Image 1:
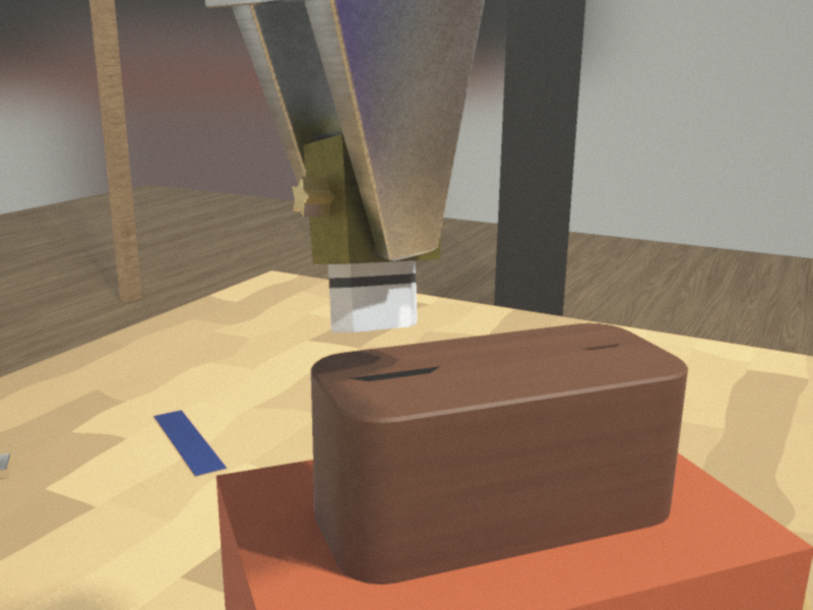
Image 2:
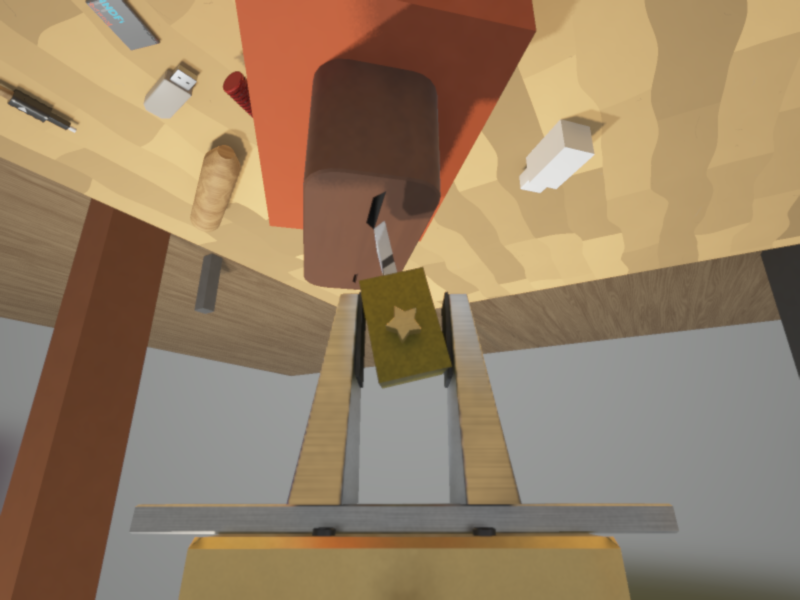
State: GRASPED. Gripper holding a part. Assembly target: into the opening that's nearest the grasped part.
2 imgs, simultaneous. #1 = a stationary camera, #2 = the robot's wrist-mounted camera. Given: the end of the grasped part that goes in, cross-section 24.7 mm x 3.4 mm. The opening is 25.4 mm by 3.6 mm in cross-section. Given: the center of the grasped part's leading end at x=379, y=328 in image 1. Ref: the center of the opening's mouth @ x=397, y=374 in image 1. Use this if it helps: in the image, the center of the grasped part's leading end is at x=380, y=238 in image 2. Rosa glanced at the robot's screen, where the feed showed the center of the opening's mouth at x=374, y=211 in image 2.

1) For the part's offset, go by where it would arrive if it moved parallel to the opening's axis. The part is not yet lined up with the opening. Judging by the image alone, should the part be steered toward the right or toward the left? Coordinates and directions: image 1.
Toward the right

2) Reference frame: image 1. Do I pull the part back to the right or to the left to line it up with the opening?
right

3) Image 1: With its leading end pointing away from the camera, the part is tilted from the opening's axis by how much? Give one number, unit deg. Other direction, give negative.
-14

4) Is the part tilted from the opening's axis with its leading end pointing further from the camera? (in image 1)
no

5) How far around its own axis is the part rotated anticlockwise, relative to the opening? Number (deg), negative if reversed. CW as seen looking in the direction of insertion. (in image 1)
+12

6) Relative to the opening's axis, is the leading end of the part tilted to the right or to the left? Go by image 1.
right

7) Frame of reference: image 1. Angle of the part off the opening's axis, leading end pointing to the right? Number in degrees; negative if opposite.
+3
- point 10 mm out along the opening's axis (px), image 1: x=397, y=337
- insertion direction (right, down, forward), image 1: [-0.01, 0.95, 0.31]
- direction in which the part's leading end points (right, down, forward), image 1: [0.04, 1.00, 0.07]
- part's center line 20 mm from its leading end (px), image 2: x=394, y=297
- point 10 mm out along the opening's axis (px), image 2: x=373, y=237
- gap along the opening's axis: 1.21 cm
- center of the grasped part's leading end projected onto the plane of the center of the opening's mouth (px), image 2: x=381, y=205
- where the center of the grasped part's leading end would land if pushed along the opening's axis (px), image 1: x=379, y=374

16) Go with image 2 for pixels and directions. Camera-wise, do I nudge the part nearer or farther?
farther
